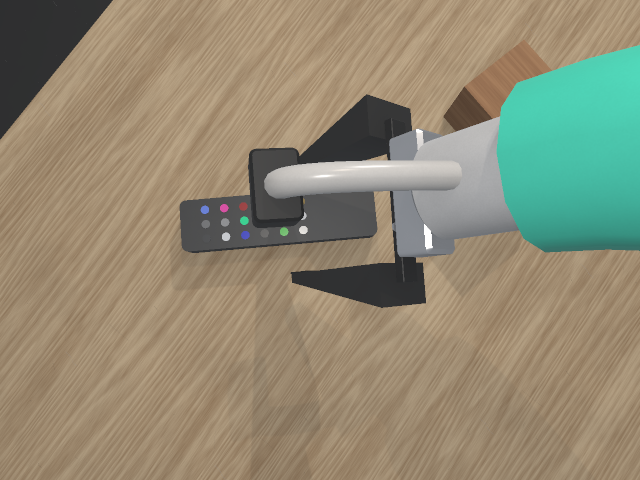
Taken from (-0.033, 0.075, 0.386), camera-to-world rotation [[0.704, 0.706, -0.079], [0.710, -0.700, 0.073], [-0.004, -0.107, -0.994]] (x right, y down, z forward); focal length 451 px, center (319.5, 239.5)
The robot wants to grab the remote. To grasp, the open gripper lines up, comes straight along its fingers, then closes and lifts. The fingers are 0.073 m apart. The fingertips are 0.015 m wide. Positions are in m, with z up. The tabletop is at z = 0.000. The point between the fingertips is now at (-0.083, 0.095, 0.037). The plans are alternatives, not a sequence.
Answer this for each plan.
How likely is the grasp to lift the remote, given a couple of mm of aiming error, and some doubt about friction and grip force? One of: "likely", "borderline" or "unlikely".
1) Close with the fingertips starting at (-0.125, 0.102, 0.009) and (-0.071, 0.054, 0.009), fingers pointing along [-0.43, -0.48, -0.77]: likely
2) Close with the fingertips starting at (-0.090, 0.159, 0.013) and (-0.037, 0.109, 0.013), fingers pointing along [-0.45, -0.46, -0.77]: likely
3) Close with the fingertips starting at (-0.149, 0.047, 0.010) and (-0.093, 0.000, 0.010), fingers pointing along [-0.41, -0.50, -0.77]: unlikely
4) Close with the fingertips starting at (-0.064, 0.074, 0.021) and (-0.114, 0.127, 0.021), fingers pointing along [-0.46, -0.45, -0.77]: borderline
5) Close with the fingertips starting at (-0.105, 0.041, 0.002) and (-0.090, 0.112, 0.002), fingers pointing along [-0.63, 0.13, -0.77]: unlikely
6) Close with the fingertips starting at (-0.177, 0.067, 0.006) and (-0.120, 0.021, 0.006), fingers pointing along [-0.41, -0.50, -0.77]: likely
